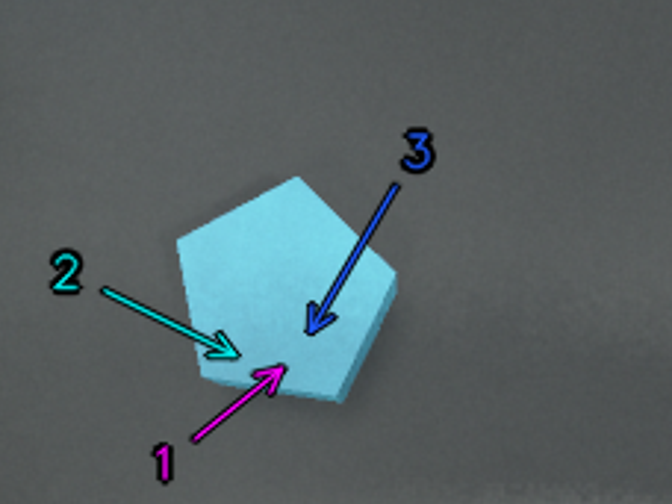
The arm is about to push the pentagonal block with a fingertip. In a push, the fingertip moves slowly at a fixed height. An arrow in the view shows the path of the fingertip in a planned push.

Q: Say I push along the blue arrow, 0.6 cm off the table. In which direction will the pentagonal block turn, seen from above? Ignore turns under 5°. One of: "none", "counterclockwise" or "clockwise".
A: clockwise
